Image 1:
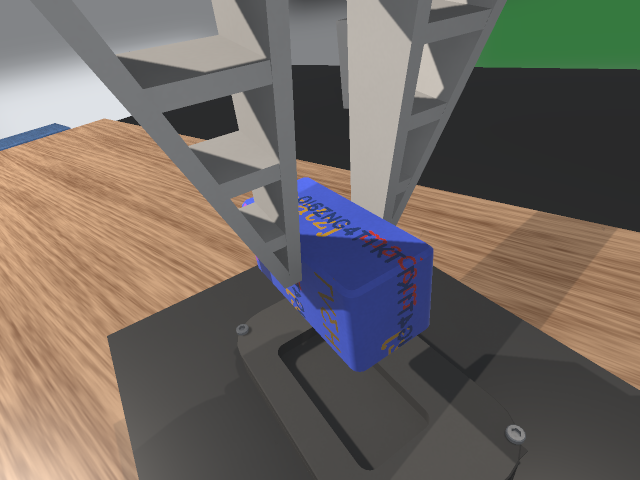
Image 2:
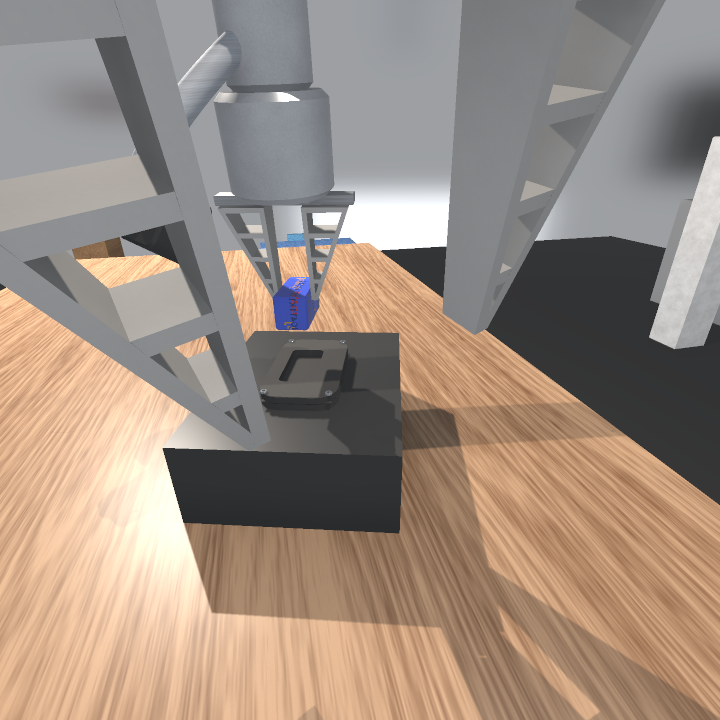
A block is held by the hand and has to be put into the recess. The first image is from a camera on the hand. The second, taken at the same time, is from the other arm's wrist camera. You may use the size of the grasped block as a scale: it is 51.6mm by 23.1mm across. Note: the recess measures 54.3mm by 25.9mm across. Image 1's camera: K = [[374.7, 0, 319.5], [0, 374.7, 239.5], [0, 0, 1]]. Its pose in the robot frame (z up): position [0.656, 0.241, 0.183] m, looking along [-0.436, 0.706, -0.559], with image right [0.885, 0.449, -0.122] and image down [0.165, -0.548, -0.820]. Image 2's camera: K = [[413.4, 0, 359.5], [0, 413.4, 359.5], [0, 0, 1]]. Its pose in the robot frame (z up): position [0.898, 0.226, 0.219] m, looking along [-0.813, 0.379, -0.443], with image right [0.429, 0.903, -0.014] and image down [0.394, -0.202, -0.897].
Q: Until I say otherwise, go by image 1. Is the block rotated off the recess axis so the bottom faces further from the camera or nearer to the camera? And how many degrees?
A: 0 degrees

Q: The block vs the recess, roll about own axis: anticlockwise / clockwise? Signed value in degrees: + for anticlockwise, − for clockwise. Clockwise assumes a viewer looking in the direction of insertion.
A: 0

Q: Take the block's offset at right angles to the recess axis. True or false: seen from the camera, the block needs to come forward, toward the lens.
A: True

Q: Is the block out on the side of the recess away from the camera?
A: Yes
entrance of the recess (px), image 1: [345, 380]
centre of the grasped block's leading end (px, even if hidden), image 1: [333, 292]
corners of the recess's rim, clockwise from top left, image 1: [274, 349], [330, 316], [435, 419], [367, 476]
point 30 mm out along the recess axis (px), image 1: [336, 317]
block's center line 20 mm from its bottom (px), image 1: [324, 233]
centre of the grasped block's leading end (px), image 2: [299, 317]
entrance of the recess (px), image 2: [302, 364]
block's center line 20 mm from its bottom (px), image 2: [297, 291]
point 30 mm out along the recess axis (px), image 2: [299, 328]
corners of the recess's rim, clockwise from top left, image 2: [293, 349], [324, 350], [312, 381], [277, 381]
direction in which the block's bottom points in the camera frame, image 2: [0.01, 0.90, 0.44]
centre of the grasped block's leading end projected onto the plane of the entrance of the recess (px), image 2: [303, 364]
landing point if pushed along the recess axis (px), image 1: [345, 378]
